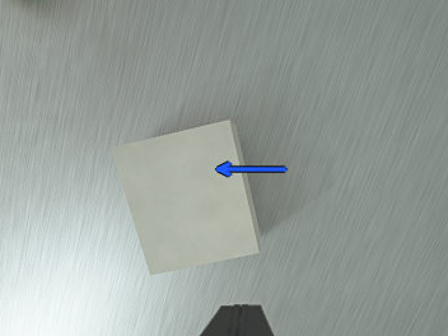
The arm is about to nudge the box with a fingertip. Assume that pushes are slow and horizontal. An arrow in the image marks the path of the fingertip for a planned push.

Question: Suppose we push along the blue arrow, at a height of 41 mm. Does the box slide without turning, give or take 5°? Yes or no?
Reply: No
